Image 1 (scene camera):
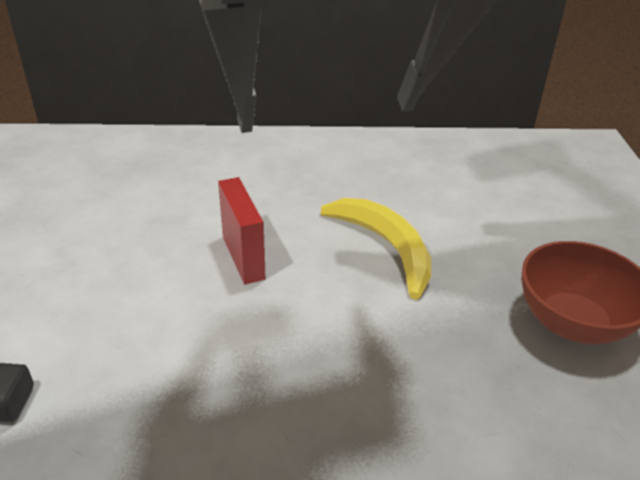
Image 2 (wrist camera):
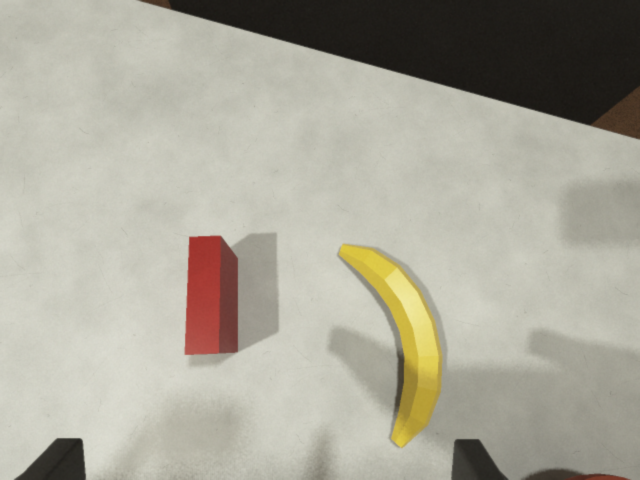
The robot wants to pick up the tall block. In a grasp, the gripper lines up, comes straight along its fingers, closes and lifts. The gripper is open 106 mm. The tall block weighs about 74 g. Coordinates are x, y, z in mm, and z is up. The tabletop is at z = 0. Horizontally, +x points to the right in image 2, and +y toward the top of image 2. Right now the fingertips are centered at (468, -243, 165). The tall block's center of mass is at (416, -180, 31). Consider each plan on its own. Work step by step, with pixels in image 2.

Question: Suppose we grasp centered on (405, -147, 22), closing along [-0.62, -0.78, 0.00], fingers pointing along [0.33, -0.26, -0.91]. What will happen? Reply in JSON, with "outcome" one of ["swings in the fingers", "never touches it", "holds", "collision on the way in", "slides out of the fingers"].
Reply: Open fingertips: (151, 313) and (254, 199)
Their height above the table: 22 mm
Way in: clear.
The fingers overlap it by 12 mm from their tips.
They meet a corner or a slope.
That's too steep for friction to hold.
Answer: {"outcome": "slides out of the fingers"}

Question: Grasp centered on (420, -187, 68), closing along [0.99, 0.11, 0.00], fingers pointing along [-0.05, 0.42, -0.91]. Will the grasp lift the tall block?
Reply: Open fingertips: (108, 313) and (298, 293)
Their height above the table: 68 mm
Way in: clear.
Between the pads: nothing. They close 5 mm short of it.
Answer: No.

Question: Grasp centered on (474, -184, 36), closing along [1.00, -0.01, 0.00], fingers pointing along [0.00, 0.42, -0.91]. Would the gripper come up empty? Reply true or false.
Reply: Open fingertips: (220, 303) and (382, 305)
Their height above the table: 36 mm
Way in: a finger hits the tall block at (196, 330).
Answer: true

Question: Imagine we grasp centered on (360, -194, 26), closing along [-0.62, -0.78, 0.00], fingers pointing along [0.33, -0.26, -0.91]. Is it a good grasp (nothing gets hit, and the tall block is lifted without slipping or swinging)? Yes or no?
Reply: Open fingertips: (68, 387) and (186, 259)
Their height above the table: 26 mm
Way in: clear.
Between the pads: nothing. They close 13 mm to the side of it.
Answer: No

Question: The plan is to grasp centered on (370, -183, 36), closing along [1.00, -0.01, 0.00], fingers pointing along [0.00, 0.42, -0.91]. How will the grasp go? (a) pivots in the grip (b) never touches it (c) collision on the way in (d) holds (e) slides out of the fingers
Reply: Open fingertips: (56, 302) and (222, 304)
Their height above the table: 36 mm
Way in: a finger hits the tall block at (219, 332).
Answer: c

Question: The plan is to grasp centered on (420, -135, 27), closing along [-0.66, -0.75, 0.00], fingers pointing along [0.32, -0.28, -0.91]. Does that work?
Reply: Open fingertips: (170, 291) and (278, 184)
Their height above the table: 27 mm
Way in: clear.
The fingers overlap it by 20 mm from their tips.
They only catch its edge, so the first finger pushes it aside.
Answer: No

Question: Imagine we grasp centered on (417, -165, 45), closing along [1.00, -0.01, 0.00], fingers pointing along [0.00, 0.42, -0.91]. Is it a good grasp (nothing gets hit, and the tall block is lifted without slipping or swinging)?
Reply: Open fingertips: (128, 271) and (295, 274)
Their height above the table: 45 mm
Way in: clear.
The fingers overlap it by 21 mm from their tips.
Width at the pads: 19 mm
Once gripped, the pads press on it head-on.
Weight: about 74 g
Center of mass: (215, 299)
The pads can hold that.
Answer: Yes
